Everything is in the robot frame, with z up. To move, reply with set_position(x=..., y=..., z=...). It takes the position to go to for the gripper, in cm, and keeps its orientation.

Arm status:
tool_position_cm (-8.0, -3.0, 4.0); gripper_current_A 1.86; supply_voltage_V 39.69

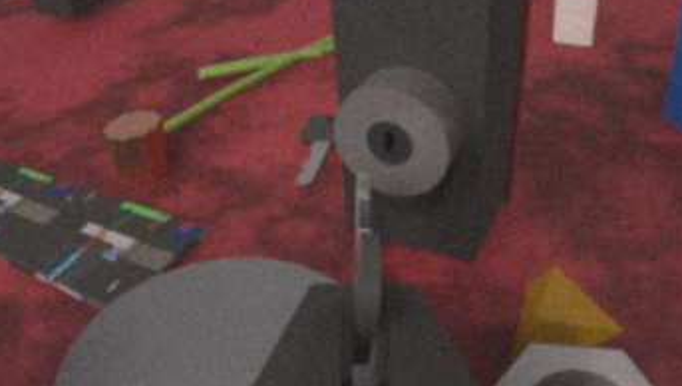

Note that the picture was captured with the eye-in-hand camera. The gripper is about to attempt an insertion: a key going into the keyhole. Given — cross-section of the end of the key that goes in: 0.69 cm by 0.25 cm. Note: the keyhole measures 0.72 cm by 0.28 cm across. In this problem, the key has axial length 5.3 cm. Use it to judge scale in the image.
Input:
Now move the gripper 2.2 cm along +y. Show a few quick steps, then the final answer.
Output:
Now at (-8.0, -3.0, 4.0)
Move by (0.0, 2.2, 0.0)
x: -8.0 + 0.0 = -8.0
y: -3.0 + 2.2 = -0.8
z: 4.0 + 0.0 = 4.0
Final answer: set_position(x=-8.0, y=-0.8, z=4.0)
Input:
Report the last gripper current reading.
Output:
1.86 A
